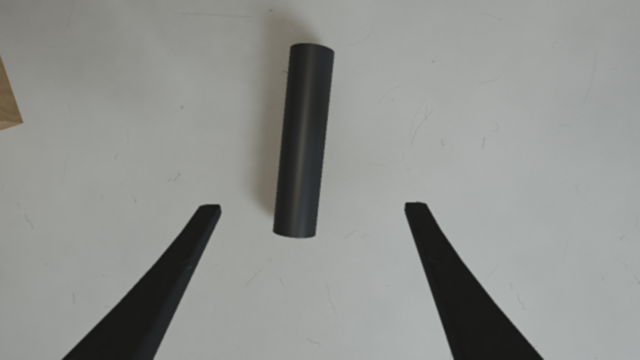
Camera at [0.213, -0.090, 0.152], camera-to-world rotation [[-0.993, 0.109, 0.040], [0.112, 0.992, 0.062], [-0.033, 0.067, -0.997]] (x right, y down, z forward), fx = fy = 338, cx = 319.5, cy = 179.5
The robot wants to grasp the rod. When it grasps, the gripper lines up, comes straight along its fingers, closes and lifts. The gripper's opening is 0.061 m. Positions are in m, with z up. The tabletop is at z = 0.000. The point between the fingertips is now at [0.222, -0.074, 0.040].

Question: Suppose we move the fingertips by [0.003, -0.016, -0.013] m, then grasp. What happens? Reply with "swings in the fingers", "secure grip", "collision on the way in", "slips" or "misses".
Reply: misses

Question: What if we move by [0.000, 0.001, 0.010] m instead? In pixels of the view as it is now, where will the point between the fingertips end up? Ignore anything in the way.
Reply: [310, 215]

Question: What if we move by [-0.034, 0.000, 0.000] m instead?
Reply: [415, 197]

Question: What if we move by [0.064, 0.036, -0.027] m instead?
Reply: [176, 298]
